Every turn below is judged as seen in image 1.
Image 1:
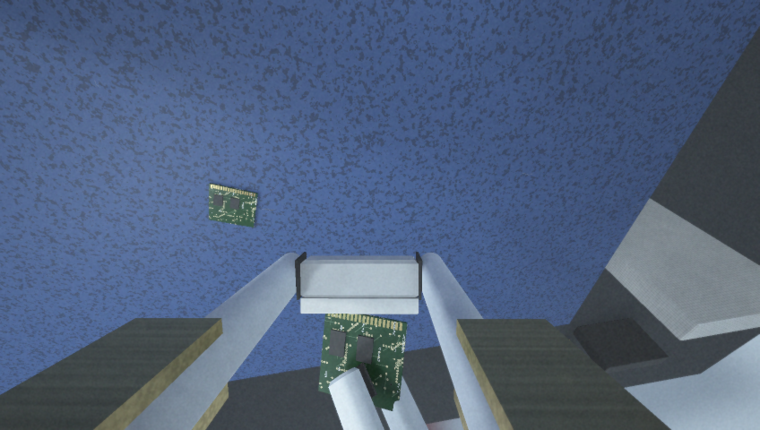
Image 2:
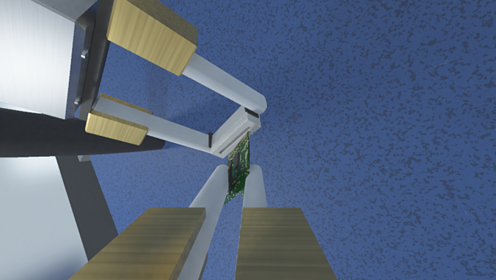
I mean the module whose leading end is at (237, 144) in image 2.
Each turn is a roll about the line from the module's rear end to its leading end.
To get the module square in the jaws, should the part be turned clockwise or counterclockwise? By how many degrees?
Clockwise, 28.2°
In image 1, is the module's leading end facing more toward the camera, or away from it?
Toward
